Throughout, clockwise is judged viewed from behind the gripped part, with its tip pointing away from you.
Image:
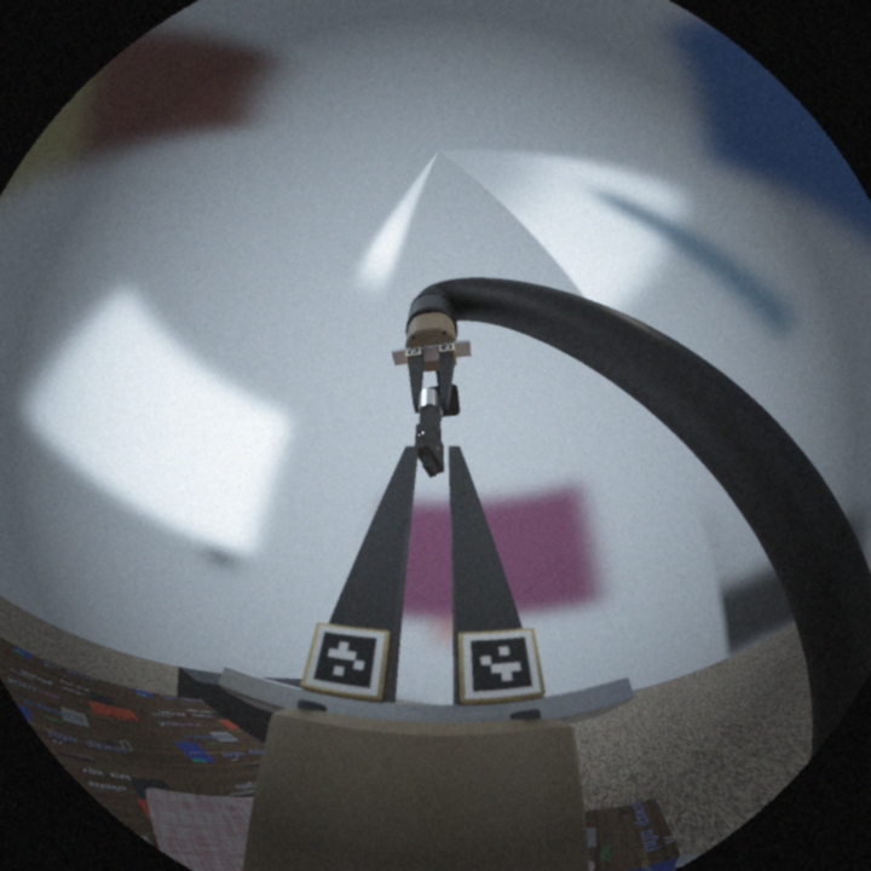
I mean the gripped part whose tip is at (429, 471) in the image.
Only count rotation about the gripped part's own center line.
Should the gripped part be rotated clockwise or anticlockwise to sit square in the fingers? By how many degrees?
16 deg anticlockwise
